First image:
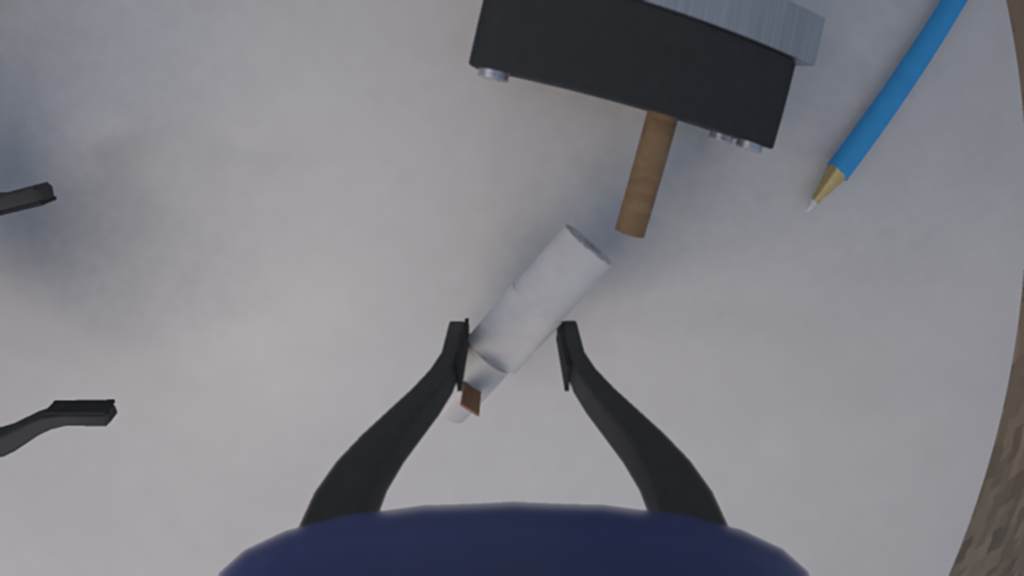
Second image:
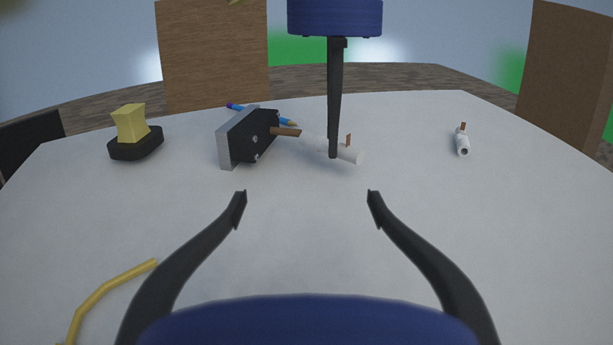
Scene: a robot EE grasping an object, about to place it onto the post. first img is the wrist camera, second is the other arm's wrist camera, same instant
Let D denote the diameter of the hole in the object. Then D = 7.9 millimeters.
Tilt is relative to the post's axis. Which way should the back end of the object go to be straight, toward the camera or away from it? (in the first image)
Away from the camera, by 8°.
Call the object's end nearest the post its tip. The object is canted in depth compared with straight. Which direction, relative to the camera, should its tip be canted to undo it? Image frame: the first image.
Toward the camera
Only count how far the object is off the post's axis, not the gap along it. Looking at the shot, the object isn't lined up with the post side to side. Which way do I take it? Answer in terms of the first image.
Right
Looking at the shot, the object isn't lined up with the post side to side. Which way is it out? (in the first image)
Left
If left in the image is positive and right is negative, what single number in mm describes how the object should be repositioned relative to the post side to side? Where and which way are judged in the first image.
-8.6 mm
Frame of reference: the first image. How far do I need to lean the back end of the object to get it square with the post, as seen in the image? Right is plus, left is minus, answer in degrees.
25°
